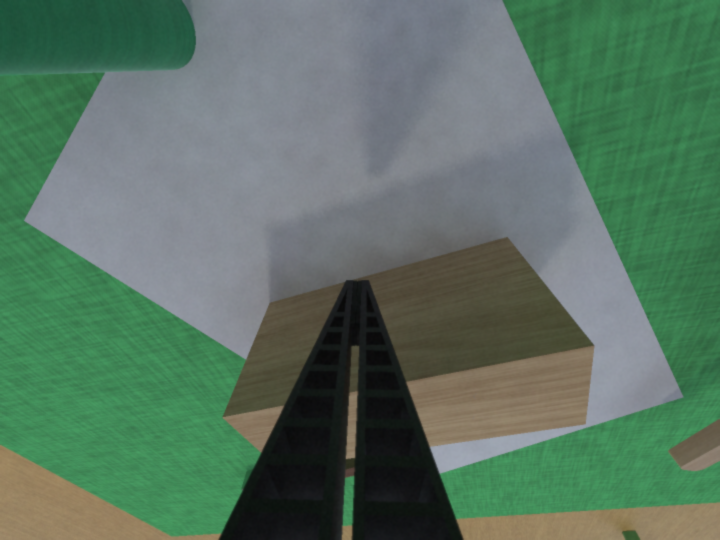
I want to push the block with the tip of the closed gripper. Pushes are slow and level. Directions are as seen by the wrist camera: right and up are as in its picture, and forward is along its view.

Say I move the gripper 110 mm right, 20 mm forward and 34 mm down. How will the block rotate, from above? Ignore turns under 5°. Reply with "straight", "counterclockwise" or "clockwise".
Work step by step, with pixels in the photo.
The push goes from (357, 290) to (554, 348).
In the photo, it goes mostly right.
The center of mass is at (394, 350). Projected to the push's height, it's at (396, 371).
The push's line passes above the center of mass.
Pushing right, above the center of mass, turns it clockwise.
Answer: clockwise
